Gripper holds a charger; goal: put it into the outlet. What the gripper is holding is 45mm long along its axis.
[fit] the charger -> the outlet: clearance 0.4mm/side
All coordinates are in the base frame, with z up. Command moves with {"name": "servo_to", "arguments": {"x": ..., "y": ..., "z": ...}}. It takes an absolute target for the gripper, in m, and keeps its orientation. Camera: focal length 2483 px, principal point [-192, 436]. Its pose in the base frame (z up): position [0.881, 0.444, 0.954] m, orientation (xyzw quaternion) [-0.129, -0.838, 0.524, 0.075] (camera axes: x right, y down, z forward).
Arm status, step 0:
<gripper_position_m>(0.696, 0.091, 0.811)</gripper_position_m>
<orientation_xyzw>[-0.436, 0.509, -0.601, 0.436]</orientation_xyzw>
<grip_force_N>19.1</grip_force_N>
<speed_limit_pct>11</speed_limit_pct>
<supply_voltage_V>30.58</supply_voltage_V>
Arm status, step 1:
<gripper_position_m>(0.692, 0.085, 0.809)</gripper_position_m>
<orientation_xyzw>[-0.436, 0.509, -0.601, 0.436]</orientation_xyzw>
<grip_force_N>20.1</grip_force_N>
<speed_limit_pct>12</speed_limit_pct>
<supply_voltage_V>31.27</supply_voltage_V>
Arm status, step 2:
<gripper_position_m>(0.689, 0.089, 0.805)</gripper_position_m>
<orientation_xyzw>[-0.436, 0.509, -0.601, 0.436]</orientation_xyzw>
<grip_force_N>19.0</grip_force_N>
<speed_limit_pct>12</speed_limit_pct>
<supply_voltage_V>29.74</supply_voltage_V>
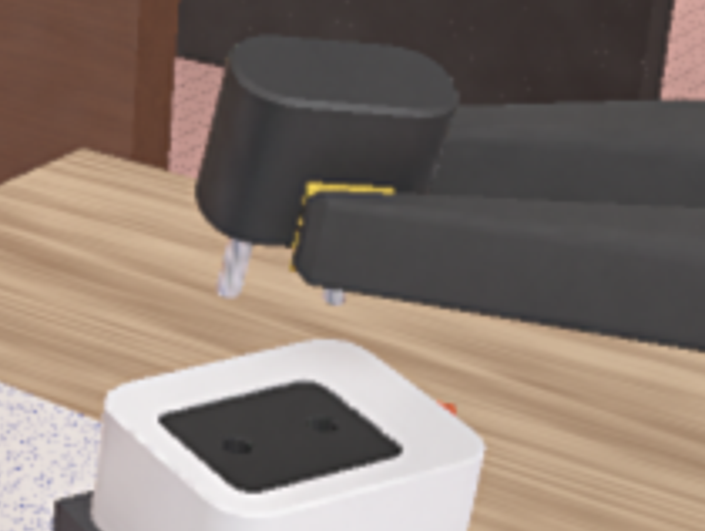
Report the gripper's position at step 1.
(0.692, 0.085, 0.809)
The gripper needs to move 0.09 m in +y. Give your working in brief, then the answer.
Now at (0.689, 0.089, 0.805)
Move by (0.000, 0.090, 0.000)
x: 0.689 + 0.000 = 0.689
y: 0.089 + 0.090 = 0.179
z: 0.805 + 0.000 = 0.805
Answer: {"name": "servo_to", "arguments": {"x": 0.689, "y": 0.179, "z": 0.805}}
